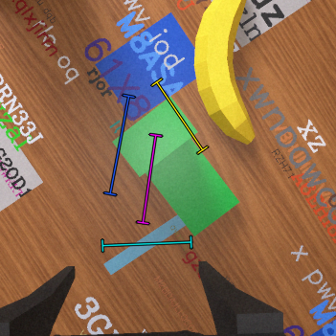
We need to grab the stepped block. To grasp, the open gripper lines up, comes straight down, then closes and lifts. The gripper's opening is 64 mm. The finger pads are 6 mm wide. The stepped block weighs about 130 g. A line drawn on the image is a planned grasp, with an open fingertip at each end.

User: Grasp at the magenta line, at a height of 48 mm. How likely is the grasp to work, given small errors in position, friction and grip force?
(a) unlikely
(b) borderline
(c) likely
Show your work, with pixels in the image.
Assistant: Open fingertips: (142, 222) and (155, 135)
Way in: a finger hits the stepped block at (152, 134).
Answer: a
